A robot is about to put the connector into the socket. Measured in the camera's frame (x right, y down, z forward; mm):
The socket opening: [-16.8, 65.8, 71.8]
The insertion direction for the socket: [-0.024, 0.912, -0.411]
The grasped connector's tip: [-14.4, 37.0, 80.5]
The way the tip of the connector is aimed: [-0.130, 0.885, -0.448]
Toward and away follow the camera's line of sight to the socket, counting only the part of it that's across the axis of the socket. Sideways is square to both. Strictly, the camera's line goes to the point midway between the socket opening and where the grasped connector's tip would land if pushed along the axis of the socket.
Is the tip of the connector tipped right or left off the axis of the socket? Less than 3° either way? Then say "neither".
Left

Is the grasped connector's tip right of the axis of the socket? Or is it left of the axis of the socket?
Right

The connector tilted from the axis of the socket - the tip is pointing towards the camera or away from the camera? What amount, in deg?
1.6° towards

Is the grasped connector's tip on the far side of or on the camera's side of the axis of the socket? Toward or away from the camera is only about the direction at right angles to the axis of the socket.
Camera's side
